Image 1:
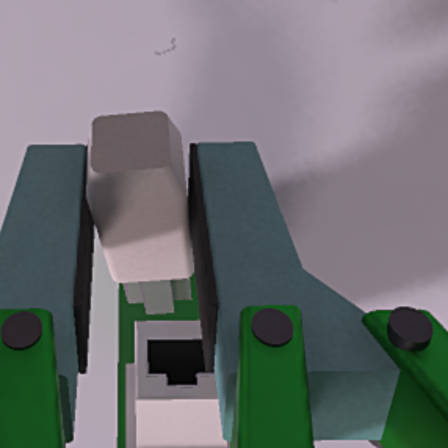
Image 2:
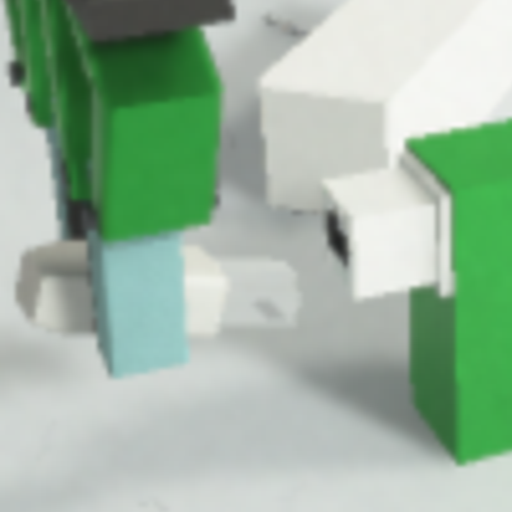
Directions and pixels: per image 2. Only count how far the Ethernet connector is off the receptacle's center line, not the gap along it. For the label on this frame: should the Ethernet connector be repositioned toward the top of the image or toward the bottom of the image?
Top
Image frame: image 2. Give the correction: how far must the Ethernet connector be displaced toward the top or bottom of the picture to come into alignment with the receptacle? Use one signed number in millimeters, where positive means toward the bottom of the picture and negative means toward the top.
-8 mm
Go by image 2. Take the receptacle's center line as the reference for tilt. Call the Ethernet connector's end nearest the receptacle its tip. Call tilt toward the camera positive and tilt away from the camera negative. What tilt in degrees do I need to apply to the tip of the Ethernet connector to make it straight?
+14°
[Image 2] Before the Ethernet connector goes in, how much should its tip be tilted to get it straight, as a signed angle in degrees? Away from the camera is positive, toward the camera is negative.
-14°
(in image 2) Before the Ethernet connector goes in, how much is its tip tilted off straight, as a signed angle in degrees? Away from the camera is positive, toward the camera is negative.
+14°
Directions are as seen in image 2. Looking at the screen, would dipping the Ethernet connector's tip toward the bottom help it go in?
No
